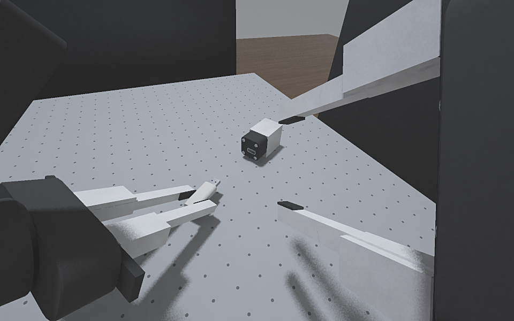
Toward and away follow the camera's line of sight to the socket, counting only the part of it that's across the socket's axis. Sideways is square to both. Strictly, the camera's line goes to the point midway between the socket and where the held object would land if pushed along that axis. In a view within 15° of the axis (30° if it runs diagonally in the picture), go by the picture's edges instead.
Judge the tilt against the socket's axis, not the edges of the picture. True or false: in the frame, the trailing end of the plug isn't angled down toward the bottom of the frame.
False
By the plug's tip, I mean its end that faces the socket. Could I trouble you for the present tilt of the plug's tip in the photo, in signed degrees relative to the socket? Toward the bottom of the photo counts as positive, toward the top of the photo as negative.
-6°
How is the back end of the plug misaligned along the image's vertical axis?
Tilted down
